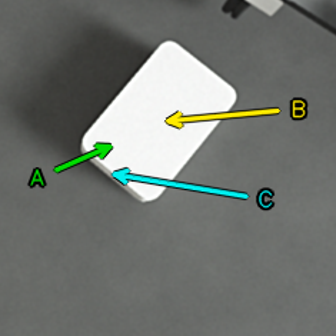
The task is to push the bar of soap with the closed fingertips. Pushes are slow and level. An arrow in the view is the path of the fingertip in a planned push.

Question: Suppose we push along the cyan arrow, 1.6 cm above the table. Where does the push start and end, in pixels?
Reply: From (245, 196) to (115, 174)

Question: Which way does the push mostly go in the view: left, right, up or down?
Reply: left

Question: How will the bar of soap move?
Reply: It slides, and turns clockwise by about 35° (seen from above).
